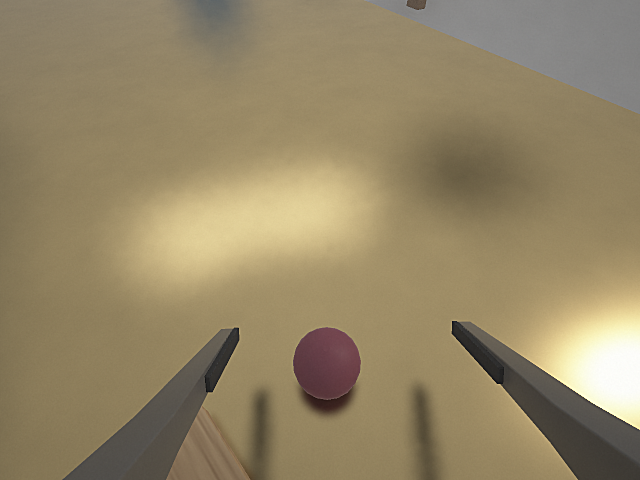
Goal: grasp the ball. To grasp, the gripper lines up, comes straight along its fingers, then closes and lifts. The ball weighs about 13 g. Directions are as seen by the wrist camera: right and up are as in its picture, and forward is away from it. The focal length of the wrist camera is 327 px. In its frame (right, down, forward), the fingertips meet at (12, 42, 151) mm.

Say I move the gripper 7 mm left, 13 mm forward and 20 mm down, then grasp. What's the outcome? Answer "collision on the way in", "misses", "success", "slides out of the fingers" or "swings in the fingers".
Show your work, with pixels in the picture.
Open fingertips: (232, 366) and (427, 360)
Their height above the table: 21 mm
Way in: clear.
The fingers overlap it by 13 mm from their tips.
Width at the pads: 32 mm
Once gripped, the pads press on it about 15° from head-on.
Weight: about 13 g
Center of mass: (326, 362)
The pads can hold that.
Answer: success
